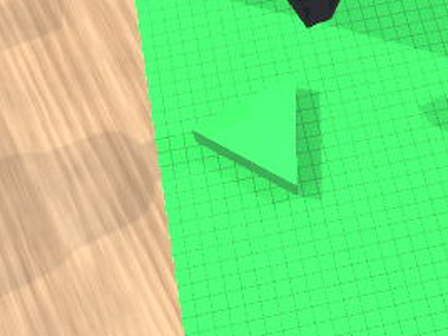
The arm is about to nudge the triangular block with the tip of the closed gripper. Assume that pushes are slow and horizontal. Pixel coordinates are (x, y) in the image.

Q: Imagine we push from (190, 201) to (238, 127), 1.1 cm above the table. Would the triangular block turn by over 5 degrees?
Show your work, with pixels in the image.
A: In the image, it goes mostly up.
The center of mass is at (262, 134).
The push's line passes left of the center of mass.
Pushing up, left of the center of mass, turns it clockwise.
Answer: Yes.
